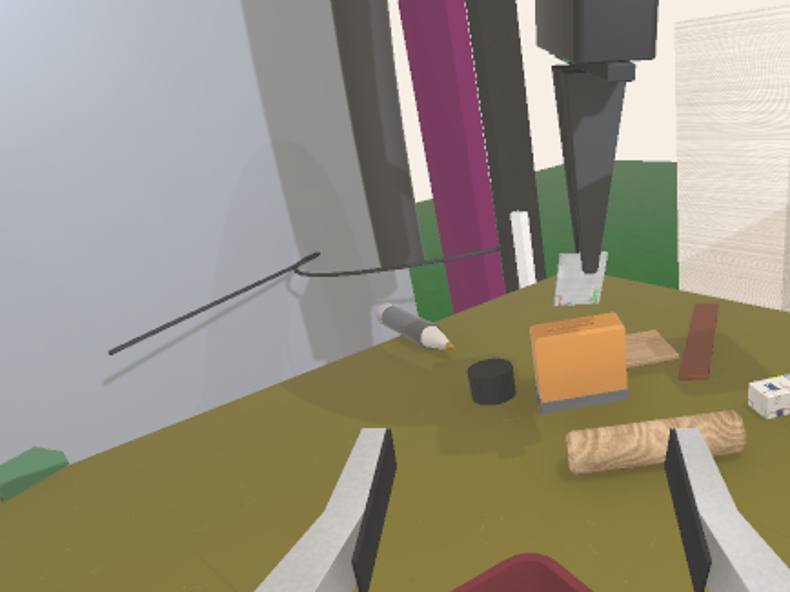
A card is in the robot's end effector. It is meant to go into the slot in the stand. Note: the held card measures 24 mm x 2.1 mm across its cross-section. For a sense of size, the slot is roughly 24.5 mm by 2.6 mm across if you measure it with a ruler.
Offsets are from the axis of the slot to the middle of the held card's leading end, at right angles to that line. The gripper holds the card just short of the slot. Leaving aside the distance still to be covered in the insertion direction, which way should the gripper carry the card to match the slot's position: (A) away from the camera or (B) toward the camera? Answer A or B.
B

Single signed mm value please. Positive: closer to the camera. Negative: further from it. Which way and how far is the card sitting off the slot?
-6.3

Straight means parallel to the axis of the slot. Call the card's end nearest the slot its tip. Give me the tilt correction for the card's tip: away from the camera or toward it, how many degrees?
Toward the camera, 15°

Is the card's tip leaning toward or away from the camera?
It's leaning away from the camera.

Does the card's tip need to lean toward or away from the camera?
It needs to lean toward the camera.

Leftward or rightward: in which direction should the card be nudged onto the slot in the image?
Leftward

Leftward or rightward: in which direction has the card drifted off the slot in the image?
Rightward

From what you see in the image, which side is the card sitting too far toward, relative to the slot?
The right

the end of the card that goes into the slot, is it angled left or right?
left

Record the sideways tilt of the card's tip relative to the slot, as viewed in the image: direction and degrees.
Left, 10°

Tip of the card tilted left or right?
Left
